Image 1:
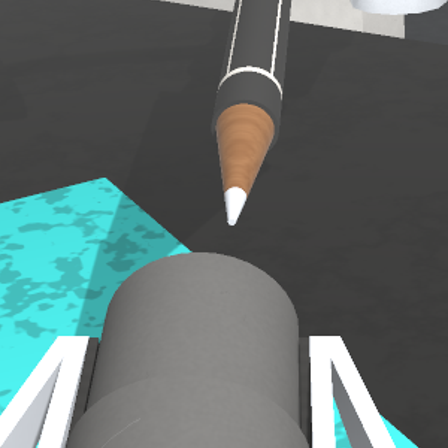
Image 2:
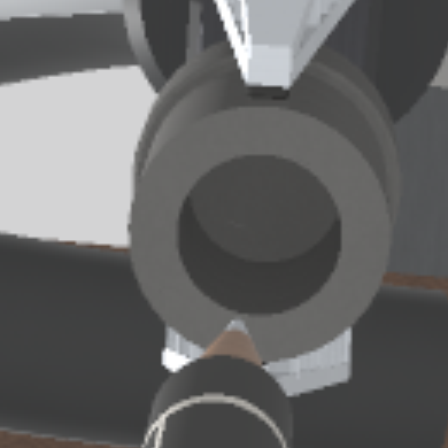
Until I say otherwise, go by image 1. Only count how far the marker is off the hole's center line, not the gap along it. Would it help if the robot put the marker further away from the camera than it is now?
Yes

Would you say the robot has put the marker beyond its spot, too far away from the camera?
No

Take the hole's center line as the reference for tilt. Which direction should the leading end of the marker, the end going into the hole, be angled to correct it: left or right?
right

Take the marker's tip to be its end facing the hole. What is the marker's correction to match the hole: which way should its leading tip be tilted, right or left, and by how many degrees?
Right, 2 degrees

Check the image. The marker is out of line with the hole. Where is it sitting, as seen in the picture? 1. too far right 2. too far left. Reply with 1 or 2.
1

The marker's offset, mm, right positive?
3 mm
